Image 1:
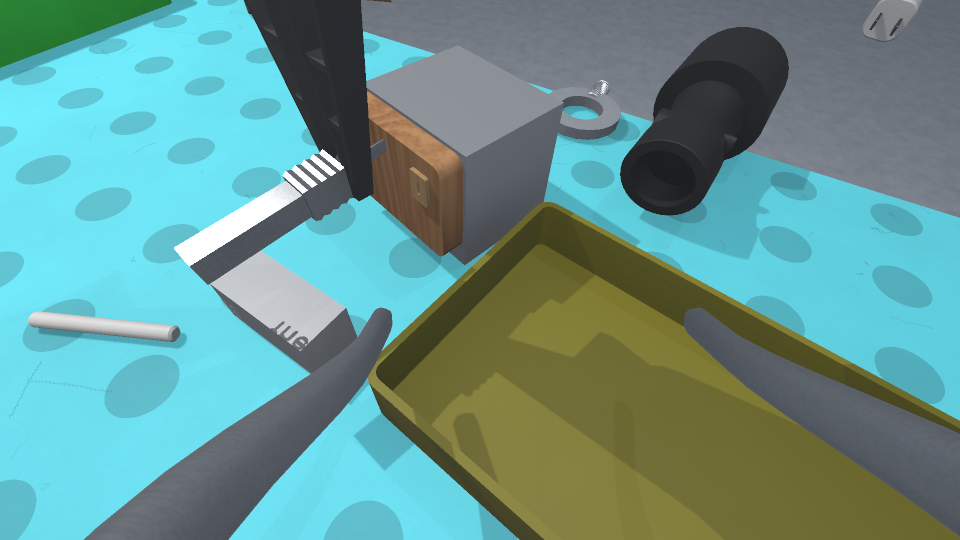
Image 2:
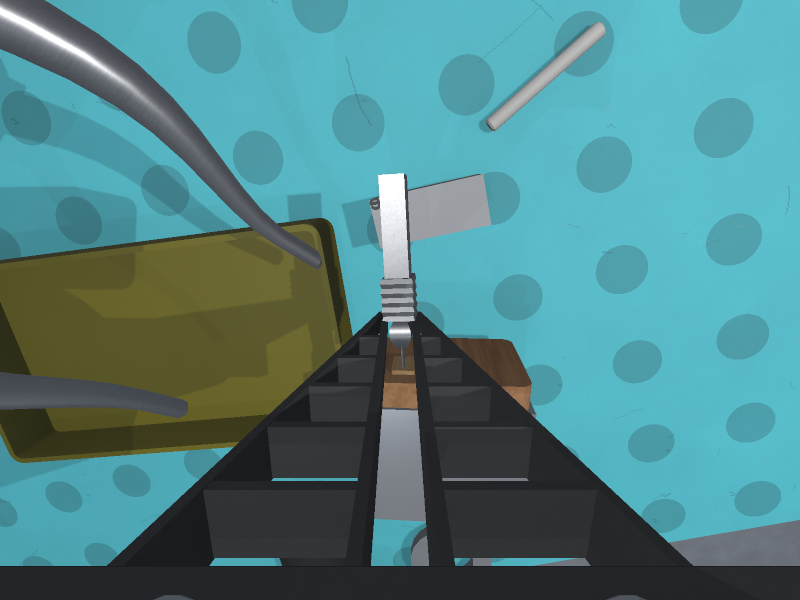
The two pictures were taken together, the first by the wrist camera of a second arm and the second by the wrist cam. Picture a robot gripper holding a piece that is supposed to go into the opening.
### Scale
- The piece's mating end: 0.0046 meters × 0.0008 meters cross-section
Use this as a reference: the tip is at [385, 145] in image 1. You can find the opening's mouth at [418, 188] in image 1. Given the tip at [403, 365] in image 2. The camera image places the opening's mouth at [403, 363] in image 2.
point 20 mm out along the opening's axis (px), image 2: [404, 311]
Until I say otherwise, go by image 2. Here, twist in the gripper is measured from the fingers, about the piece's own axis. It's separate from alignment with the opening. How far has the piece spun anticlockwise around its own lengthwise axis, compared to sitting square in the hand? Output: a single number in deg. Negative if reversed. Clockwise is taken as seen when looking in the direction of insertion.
-6.9
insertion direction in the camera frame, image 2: [0.00, 0.96, 0.29]
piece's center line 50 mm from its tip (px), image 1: [220, 248]
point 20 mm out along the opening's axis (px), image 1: [367, 217]
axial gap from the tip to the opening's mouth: 9 mm
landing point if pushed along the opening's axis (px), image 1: [410, 132]
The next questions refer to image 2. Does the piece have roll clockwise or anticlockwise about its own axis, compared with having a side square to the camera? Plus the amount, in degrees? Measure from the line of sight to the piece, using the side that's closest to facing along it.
Unclear from this view: somewhere between 17.0° clockwise and 15.0° anticlockwise. I'd look again from closer, or from another side.
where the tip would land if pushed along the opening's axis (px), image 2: [403, 391]
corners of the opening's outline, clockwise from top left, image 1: [416, 182], [418, 184], [419, 195], [417, 193]
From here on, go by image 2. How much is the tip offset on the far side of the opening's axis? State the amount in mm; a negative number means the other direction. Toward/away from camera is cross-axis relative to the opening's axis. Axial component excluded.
-21
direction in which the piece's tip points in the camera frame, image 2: [0.05, 0.98, 0.21]
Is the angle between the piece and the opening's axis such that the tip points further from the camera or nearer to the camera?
nearer
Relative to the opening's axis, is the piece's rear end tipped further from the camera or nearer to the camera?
further
